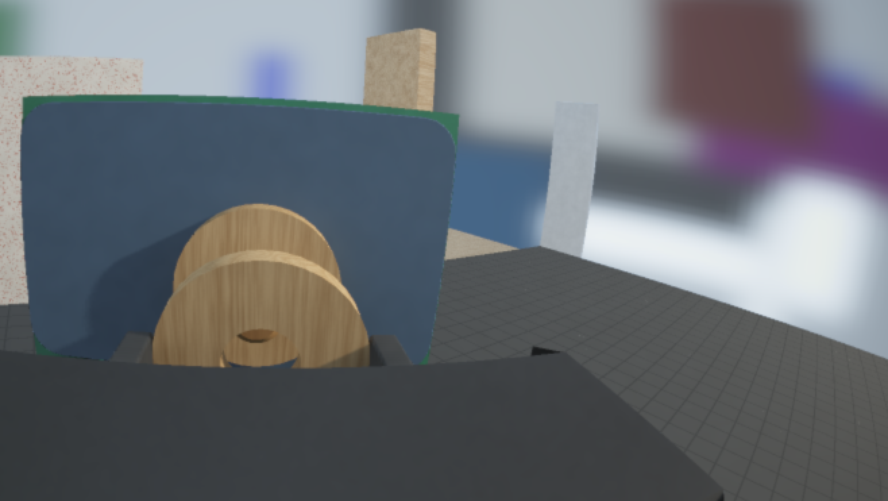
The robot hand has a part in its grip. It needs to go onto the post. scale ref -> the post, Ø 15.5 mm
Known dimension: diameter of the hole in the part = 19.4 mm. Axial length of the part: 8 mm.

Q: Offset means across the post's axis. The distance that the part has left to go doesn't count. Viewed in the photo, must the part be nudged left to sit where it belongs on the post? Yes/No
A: Yes
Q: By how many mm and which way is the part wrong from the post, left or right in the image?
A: 1.6 mm right
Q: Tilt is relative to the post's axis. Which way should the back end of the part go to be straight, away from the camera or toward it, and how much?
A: Toward the camera, 2 degrees.
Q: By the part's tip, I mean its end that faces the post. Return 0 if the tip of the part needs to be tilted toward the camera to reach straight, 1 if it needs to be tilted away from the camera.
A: 1
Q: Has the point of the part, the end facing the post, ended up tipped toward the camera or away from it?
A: Toward the camera
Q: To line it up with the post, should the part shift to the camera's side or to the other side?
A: the camera's side
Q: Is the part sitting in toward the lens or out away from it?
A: out
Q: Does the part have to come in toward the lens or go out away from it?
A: in
